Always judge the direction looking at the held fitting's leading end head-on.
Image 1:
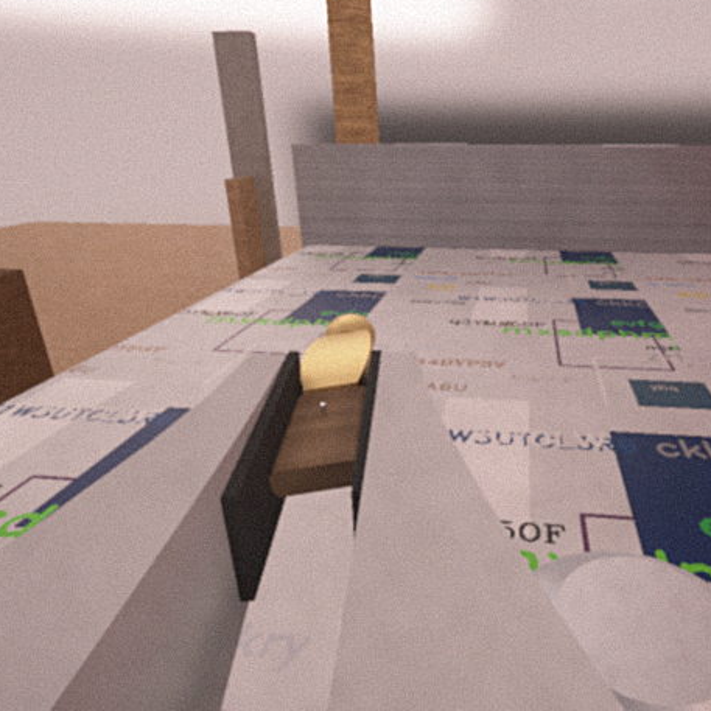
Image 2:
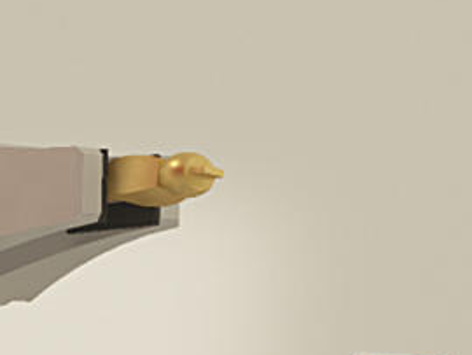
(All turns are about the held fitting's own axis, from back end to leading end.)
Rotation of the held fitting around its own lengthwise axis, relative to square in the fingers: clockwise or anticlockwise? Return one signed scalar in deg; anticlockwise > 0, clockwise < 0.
-9
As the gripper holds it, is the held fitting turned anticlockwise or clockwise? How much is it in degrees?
9° clockwise
